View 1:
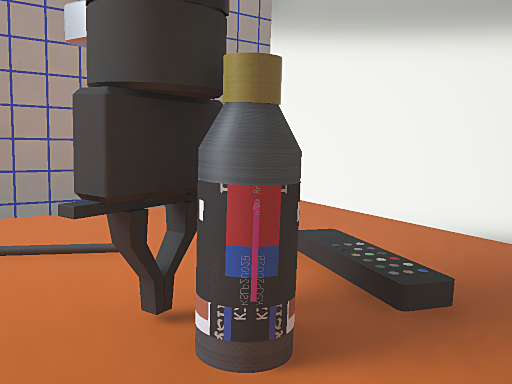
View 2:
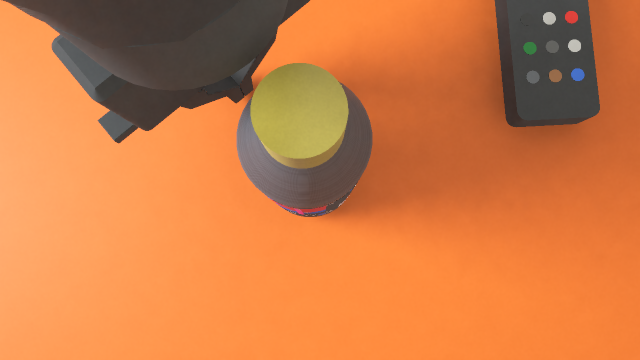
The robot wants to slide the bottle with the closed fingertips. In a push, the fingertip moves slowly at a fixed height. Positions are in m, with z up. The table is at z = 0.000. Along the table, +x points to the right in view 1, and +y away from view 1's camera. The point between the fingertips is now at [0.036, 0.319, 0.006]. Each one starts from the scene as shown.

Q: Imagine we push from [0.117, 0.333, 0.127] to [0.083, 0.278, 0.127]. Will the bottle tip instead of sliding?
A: Yes

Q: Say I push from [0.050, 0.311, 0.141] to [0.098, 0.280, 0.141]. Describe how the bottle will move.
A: It starts to tip over.

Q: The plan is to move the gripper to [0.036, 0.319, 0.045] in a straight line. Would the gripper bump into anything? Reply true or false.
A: false
